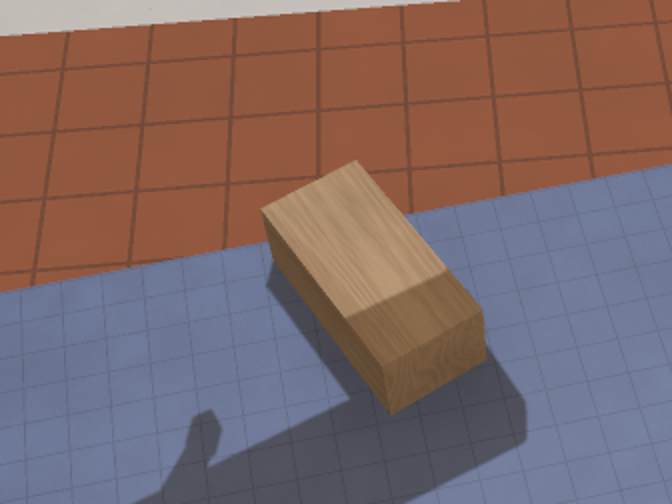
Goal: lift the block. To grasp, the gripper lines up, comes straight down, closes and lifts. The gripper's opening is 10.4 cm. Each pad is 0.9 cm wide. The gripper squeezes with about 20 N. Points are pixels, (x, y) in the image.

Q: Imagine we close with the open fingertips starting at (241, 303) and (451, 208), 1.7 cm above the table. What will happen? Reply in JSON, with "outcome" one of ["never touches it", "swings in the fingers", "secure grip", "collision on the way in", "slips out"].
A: {"outcome": "secure grip"}
